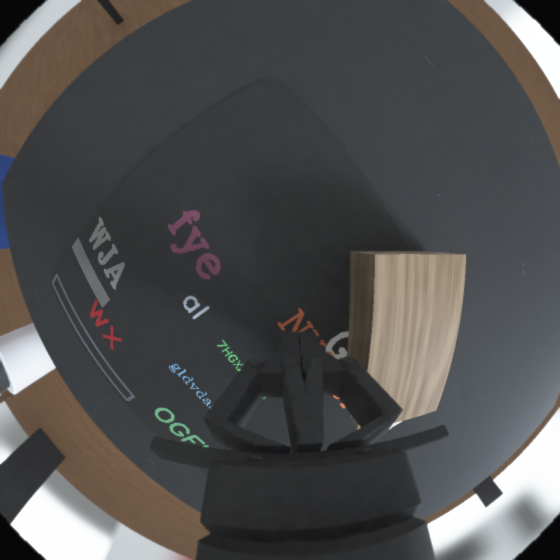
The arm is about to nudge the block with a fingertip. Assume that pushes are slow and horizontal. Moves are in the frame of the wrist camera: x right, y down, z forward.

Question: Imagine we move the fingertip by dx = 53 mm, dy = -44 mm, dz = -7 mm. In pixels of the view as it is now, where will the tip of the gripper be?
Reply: (395, 264)

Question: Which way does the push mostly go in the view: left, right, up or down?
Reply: right

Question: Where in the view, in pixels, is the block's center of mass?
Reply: (402, 339)

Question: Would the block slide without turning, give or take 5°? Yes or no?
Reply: No

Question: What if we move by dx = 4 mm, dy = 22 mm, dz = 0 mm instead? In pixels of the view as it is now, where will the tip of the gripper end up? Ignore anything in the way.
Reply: (304, 380)

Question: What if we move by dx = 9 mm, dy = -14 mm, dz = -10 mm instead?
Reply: (317, 323)

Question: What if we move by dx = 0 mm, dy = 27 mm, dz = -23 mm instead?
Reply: (300, 410)
